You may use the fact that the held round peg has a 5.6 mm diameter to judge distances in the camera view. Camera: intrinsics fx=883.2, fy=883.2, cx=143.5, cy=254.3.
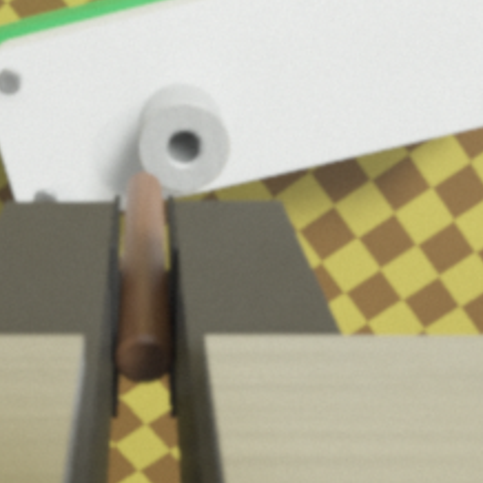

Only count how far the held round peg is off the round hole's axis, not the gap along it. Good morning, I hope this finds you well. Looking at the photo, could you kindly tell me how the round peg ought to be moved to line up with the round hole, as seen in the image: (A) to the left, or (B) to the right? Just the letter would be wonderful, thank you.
B
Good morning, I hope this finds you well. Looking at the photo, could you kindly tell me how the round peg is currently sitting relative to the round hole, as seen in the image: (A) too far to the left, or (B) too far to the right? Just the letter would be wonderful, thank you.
A
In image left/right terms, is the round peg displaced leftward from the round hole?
Yes
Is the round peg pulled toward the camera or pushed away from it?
pushed
